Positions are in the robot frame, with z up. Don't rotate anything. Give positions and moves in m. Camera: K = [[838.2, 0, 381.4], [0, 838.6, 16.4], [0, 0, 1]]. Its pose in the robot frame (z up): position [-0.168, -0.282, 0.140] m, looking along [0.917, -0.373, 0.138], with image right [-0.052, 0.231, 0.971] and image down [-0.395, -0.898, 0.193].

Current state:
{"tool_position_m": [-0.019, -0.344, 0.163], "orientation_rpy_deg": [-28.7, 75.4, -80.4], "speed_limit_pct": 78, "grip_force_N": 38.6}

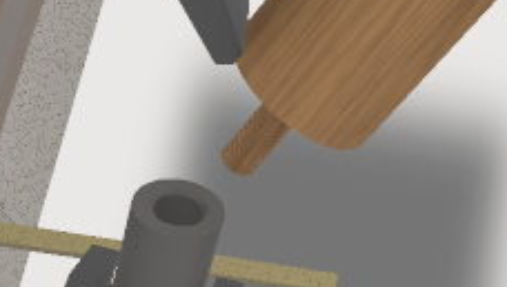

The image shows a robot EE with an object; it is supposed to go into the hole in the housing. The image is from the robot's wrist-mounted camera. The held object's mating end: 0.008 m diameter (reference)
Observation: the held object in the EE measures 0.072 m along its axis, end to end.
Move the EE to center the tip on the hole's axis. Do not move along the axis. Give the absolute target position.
[-0.036, -0.343, 0.154]

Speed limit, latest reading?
78%
